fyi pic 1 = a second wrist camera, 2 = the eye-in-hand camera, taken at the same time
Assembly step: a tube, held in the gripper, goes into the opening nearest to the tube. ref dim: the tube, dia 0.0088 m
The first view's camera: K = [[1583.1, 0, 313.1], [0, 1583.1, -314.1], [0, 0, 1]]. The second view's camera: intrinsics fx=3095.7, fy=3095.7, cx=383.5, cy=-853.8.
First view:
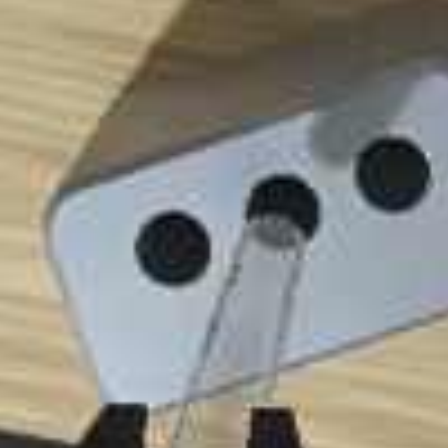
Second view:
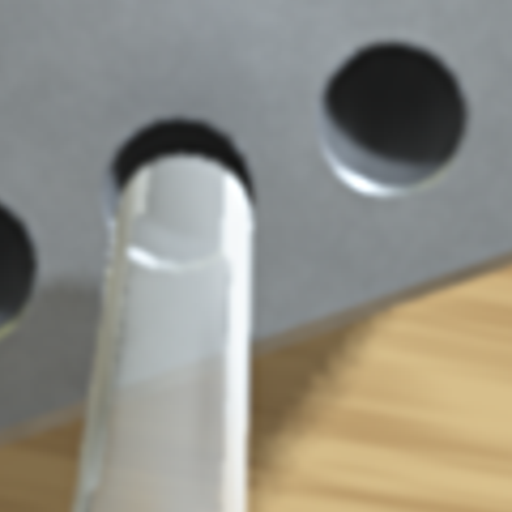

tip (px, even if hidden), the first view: (272, 246)
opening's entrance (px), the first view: (283, 211)
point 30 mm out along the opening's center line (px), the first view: (268, 298)
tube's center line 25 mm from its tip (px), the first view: (249, 323)
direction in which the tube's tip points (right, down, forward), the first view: [0.07, 0.00, 1.00]
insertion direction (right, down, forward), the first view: [0.04, 0.00, 1.00]
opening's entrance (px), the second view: (178, 192)
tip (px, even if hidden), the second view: (183, 219)
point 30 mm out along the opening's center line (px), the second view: (143, 366)
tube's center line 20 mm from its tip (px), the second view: (173, 338)
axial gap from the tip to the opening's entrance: 9.1 mm
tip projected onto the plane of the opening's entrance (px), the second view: (192, 172)
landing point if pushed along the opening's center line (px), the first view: (276, 222)
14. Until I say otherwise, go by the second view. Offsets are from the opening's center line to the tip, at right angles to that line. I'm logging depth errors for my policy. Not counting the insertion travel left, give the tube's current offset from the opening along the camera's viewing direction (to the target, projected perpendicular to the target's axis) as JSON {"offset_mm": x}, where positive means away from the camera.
{"offset_mm": -1.5}
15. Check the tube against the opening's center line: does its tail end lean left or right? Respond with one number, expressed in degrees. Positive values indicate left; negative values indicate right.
-2.2
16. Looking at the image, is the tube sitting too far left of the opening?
No
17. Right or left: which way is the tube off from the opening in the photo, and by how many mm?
Right, 0.6 mm
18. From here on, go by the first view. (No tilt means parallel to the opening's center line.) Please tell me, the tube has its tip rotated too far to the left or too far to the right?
Too far to the right.
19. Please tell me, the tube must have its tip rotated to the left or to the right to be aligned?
To the left.
